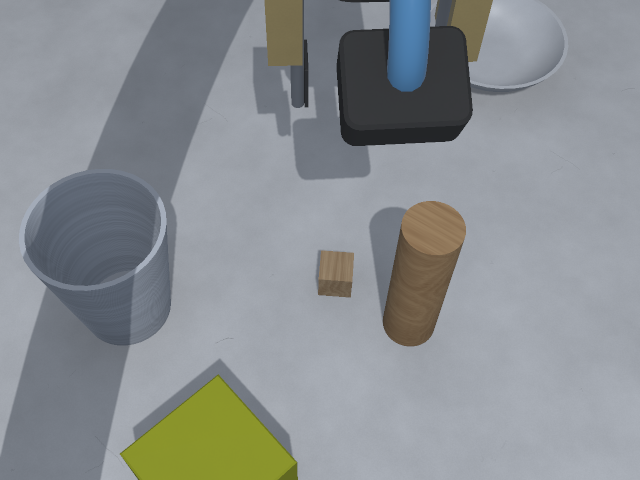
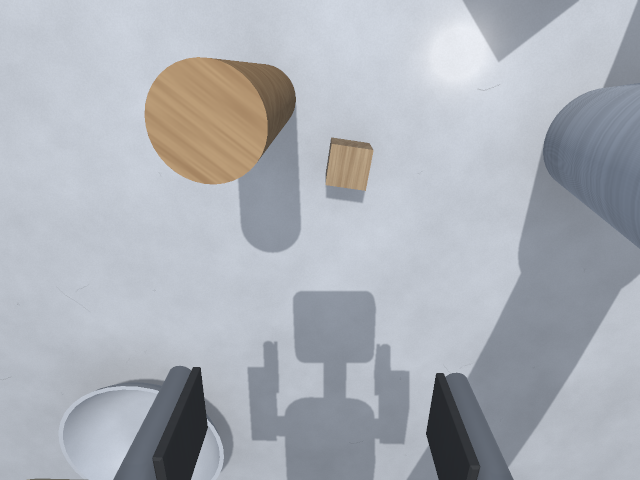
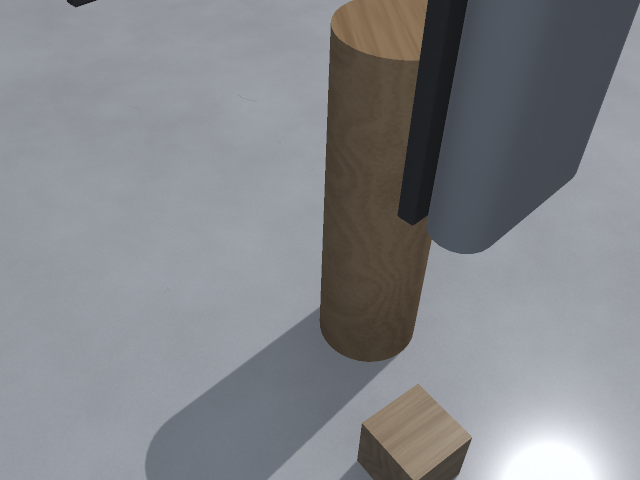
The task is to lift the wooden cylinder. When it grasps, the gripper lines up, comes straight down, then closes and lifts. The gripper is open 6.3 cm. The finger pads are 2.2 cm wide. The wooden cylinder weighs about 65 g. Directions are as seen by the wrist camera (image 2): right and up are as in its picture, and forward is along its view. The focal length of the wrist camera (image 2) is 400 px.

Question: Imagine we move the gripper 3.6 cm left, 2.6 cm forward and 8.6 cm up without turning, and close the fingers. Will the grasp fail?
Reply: No.

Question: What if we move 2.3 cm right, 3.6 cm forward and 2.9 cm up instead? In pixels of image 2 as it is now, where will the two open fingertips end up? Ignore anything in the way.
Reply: [295, 280] and [466, 285]

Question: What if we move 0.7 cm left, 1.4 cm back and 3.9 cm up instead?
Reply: [159, 262] and [416, 268]
